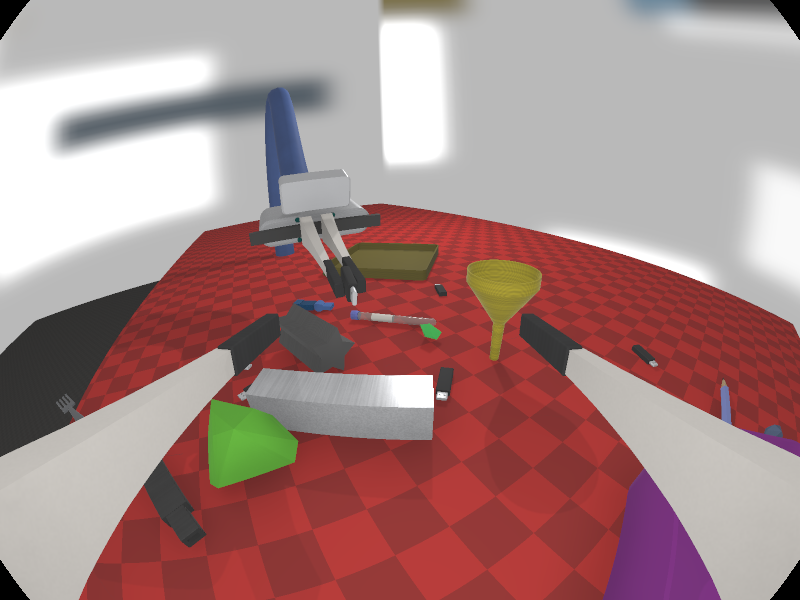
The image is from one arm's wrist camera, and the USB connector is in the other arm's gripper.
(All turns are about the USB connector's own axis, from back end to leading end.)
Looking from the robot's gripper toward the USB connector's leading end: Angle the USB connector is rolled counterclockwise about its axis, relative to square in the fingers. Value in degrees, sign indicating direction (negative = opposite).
7
